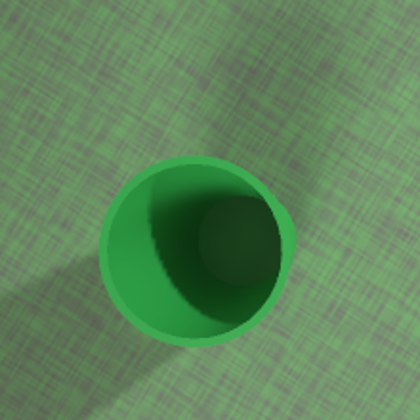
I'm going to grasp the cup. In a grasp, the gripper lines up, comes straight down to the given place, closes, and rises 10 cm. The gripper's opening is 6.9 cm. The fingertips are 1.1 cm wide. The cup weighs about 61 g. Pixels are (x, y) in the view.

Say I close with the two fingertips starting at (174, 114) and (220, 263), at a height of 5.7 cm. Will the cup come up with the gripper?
Yes
